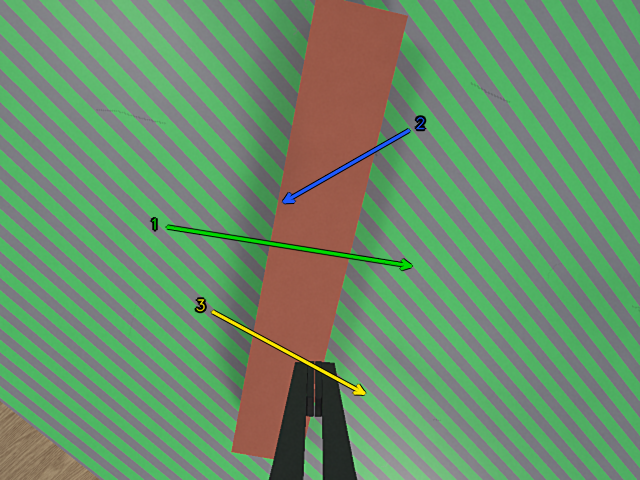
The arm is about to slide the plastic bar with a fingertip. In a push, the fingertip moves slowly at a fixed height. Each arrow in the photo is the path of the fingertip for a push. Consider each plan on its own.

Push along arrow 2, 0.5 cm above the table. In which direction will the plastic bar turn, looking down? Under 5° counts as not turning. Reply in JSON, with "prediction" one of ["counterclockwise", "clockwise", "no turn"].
{"prediction": "counterclockwise"}

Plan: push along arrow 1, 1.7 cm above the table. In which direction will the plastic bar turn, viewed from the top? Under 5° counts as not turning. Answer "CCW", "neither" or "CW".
CW
